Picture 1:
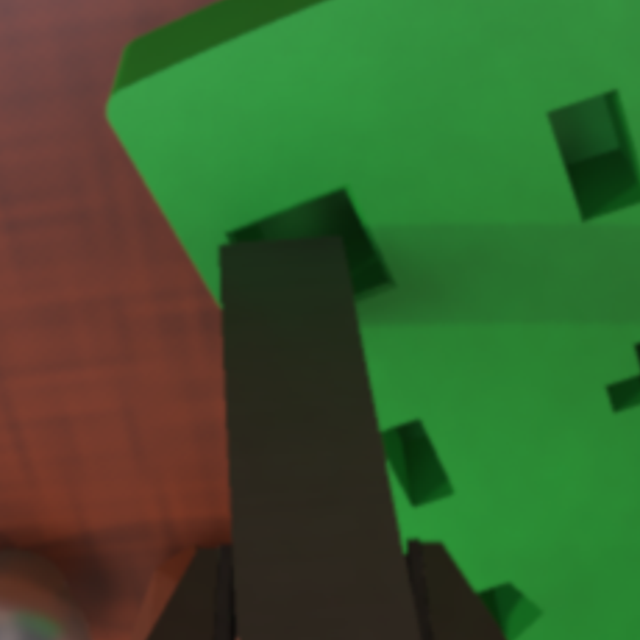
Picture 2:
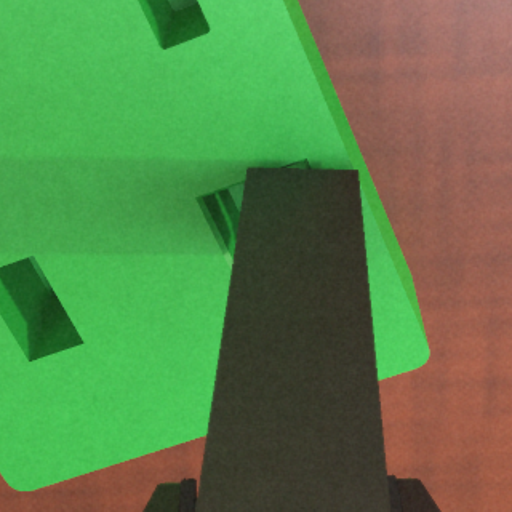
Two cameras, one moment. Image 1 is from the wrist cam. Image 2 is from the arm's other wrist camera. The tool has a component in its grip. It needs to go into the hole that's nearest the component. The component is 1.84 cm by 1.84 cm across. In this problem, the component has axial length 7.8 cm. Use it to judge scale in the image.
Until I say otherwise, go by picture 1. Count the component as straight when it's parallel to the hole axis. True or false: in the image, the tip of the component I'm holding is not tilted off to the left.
False
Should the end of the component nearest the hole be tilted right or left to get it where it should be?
right
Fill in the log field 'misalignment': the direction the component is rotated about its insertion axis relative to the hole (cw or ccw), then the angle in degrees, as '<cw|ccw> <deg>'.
cw 22
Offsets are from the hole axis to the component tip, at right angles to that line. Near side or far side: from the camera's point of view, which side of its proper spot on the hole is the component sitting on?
Far side
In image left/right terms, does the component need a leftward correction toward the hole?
No
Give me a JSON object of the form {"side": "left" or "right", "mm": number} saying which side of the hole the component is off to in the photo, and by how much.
{"side": "left", "mm": 5.0}
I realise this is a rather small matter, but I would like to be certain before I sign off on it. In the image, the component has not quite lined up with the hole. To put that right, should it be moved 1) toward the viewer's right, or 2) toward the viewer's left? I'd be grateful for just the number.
1
